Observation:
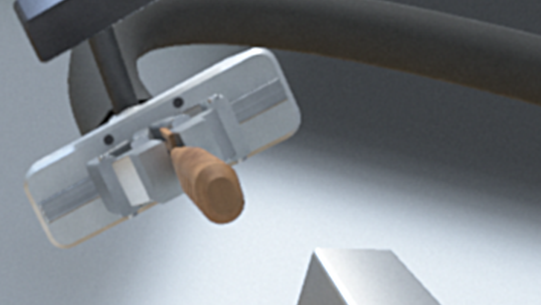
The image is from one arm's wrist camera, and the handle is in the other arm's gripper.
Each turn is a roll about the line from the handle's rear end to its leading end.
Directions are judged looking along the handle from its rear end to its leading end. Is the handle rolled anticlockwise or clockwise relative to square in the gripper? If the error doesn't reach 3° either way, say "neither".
anticlockwise
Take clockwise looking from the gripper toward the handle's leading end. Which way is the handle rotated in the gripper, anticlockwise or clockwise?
anticlockwise
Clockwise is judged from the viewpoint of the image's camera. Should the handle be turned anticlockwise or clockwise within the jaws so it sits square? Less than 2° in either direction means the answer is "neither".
anticlockwise
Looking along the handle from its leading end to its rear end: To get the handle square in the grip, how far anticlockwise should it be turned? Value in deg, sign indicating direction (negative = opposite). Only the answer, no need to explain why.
6
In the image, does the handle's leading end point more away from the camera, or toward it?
toward
